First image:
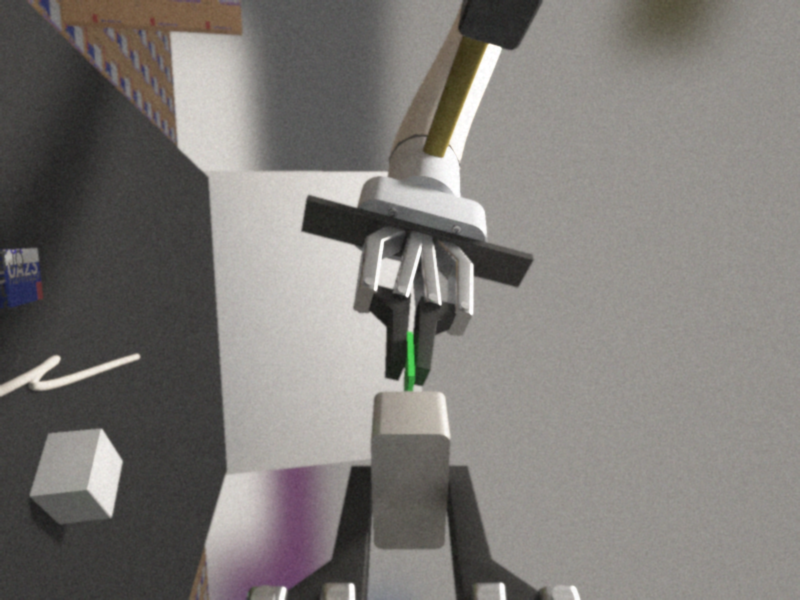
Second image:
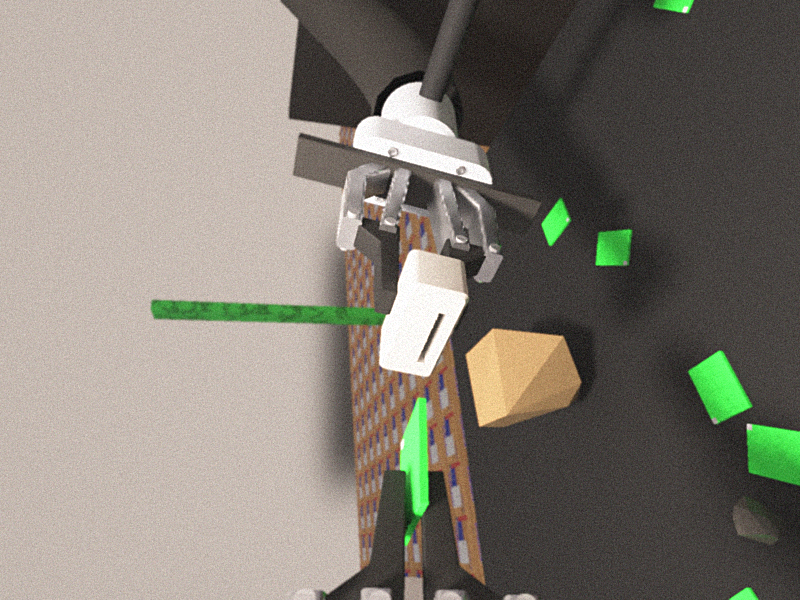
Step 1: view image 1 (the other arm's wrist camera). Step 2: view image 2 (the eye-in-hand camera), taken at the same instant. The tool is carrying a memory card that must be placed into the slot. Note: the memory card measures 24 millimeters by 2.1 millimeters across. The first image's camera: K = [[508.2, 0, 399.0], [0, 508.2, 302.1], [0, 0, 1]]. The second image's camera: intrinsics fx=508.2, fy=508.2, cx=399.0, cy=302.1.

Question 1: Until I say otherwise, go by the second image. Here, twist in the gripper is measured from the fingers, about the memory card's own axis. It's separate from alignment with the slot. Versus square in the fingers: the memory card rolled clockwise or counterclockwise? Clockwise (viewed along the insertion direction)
Clockwise
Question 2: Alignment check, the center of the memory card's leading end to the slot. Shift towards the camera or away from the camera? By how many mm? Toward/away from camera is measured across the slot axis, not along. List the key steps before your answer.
The second image: leading end at [413, 421], slot at [431, 340]
The first image: leading end at [409, 404], slot at [395, 448]
Let g be the gap along the axis, d the offset away from the second image's camera, and s the offset to the right in the second image
s ≈ -6.5 mm
In the second image it looks 24.6 mm out along the axis: 0.72 g + 0.7 d + 0.02 s = 24.6
In the first image it looks 15.4 mm out along the axis: 0.67 g - 0.71 d + 0.22 s = 15.4
Solving: g = 29.9 mm, d = 4.5 mm
So: 4.5 mm towards
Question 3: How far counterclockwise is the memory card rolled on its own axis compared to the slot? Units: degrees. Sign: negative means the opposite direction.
4
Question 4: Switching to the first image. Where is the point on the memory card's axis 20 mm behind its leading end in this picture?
[408, 372]
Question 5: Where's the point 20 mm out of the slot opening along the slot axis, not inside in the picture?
[395, 407]
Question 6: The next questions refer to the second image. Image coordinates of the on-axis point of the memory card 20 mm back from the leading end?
[413, 482]
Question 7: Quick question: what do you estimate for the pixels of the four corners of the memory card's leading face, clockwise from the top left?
[418, 397], [426, 398], [407, 443], [401, 442]
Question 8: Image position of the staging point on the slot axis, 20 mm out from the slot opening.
[433, 386]
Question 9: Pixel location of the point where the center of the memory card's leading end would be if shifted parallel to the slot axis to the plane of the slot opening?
[413, 349]
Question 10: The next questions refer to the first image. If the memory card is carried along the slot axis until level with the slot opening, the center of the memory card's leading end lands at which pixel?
[410, 464]
